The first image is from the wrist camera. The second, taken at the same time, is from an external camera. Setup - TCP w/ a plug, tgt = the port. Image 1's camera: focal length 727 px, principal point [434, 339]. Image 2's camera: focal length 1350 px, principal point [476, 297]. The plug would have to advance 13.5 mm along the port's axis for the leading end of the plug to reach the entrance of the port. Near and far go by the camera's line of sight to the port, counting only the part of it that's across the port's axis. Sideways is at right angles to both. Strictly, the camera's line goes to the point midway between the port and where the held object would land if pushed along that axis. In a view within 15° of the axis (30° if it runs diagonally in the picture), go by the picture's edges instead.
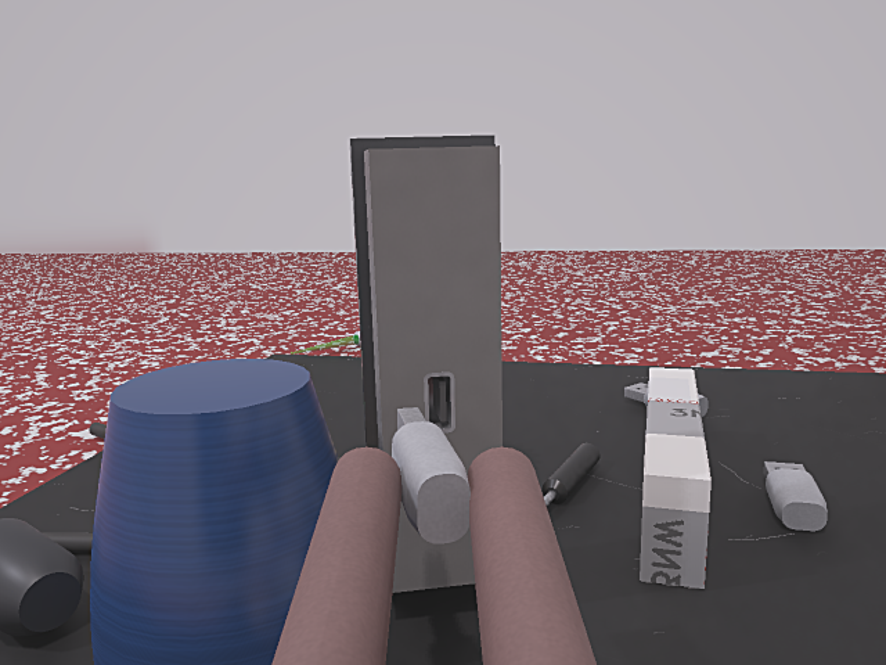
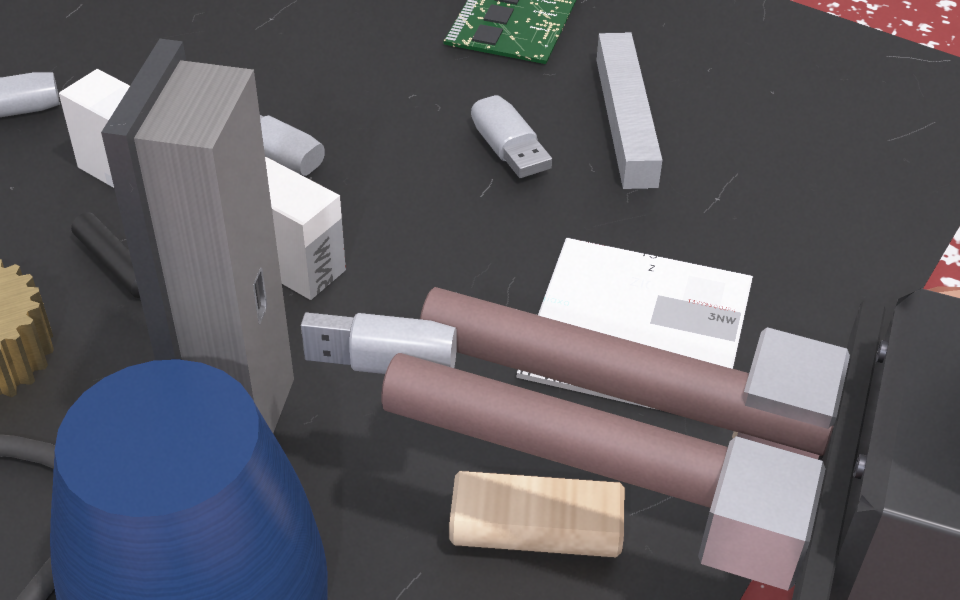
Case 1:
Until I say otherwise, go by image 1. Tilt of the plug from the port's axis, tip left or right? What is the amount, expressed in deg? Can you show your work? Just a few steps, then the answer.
Tip at [408, 435]
30 mm back along its center line: [437, 494]
If it were straight, that would be at [428, 497]
The difference has a component of 8.8 px right
At about 5.93 px/mm, that's 8.8 / 5.93 = 1.5 mm
Its back end leans asin(1.5 / 30) = 3° that way, so its tip points left
Final answer: left, 3 deg
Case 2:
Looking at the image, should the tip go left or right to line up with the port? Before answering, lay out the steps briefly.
Tip at [408, 435], port at [439, 403]
Gap along the axis ≈ 13.5 mm
Pushed straight in, it lands at [401, 414]
Its miss has a component of 39.9 px left
Scale that way ≈ 4.4 px/mm
Offset = 39.9 / 4.4 = 9.1 mm
Final answer: right
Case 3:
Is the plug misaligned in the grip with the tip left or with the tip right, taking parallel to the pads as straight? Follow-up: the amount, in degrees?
left, 11 deg
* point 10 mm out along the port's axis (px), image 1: [447, 417]
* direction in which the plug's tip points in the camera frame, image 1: [-0.20, -0.21, 0.96]
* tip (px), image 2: [304, 336]
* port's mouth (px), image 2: [260, 296]
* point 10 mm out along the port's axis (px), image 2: [300, 302]
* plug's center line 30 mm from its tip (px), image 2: [429, 349]
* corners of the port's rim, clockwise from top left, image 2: [260, 270], [266, 306], [259, 321], [254, 285]
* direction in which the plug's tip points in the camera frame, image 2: [-0.99, -0.10, 0.10]
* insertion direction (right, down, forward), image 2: [-0.98, -0.14, 0.13]
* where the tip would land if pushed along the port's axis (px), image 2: [249, 328]
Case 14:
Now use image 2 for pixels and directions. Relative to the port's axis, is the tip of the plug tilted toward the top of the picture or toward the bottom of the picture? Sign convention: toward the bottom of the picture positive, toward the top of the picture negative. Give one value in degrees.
2
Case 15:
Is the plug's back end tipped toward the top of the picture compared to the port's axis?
yes
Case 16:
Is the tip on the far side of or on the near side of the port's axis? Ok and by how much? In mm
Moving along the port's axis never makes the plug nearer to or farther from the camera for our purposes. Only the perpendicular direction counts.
near side, 4.5 mm
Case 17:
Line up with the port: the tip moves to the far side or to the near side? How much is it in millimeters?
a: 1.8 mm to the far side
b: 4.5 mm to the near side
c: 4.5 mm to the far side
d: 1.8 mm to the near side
c
